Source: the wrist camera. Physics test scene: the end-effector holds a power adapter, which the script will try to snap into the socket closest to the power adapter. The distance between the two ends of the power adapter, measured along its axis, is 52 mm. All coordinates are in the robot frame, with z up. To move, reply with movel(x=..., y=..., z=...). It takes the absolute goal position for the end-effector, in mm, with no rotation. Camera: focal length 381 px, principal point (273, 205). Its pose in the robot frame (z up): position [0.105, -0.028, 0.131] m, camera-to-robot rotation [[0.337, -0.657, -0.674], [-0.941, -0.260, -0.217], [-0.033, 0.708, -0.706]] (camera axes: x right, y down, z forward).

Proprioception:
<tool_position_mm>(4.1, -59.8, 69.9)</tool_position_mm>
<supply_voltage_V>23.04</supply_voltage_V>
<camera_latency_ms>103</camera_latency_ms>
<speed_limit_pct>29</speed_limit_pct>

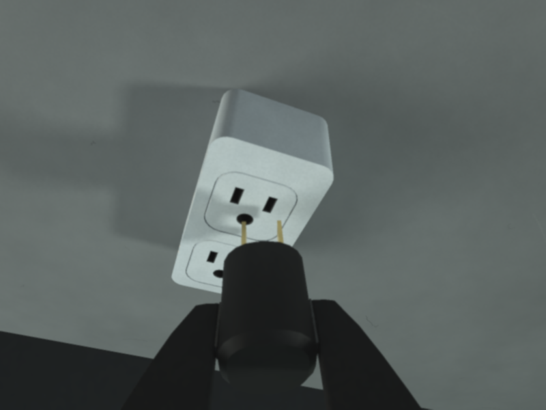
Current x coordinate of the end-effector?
4.1
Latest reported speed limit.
29%
